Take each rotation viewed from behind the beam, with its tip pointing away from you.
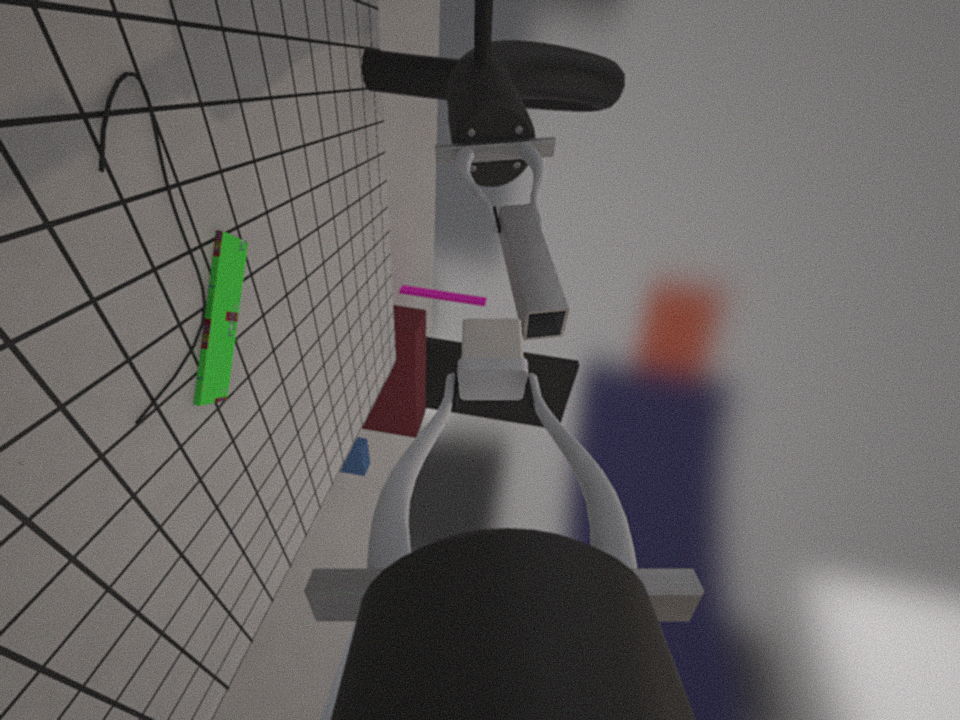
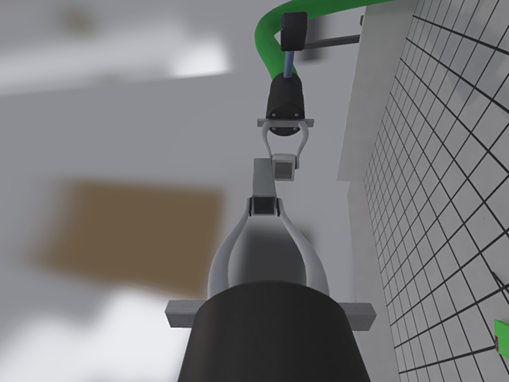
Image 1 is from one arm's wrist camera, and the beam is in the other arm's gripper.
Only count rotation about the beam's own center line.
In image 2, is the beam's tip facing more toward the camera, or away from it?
Away
